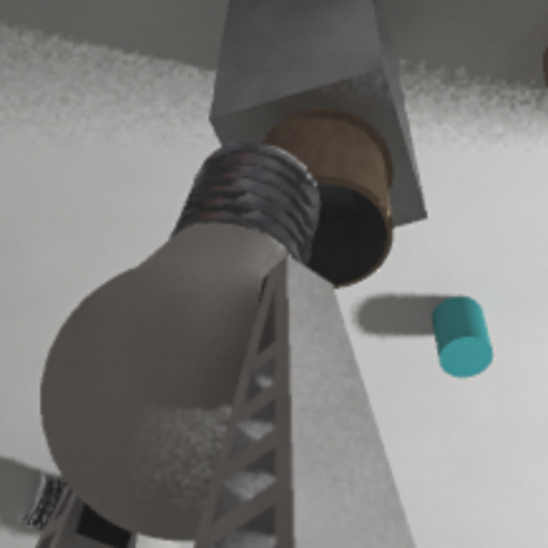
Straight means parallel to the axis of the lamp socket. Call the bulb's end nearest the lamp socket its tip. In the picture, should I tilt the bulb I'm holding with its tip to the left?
Yes

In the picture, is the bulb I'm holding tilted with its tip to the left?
No

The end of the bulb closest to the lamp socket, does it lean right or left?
It leans right.

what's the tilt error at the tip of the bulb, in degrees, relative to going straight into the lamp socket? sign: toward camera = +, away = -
+7°

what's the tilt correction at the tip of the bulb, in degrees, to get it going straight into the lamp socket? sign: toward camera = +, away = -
-7°

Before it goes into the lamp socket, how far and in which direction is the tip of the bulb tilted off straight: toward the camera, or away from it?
7° toward the camera

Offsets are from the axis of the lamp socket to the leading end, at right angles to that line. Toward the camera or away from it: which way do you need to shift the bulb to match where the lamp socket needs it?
Away

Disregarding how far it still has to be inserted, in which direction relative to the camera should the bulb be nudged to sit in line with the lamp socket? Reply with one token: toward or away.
away

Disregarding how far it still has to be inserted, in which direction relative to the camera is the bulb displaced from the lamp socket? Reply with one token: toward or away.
toward

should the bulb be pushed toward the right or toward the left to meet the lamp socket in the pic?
toward the right

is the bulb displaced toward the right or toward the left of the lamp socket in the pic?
toward the left
